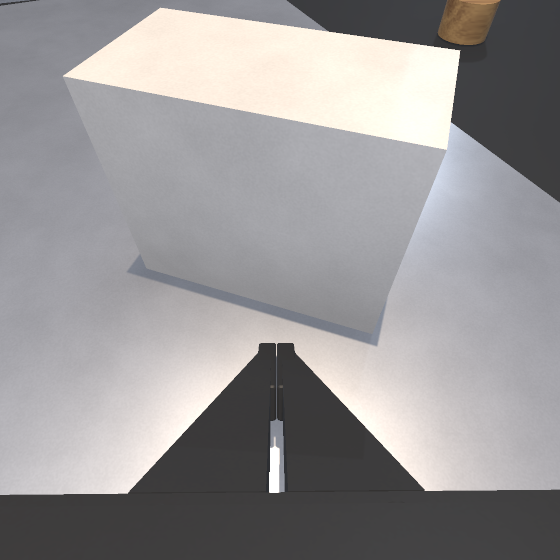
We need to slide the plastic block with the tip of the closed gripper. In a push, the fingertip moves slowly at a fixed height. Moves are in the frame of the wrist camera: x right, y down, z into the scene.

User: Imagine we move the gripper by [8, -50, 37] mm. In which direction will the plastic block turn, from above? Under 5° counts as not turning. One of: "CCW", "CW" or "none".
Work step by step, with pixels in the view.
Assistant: The push goes from [276, 356] to [294, 230].
In the view, it goes mostly up.
The center of mass is at [272, 180]. Projected to the push's height, it's at [273, 246].
The push's line passes right of the center of mass.
Pushing up, right of the center of mass, turns it counterclockwise.
Answer: CCW
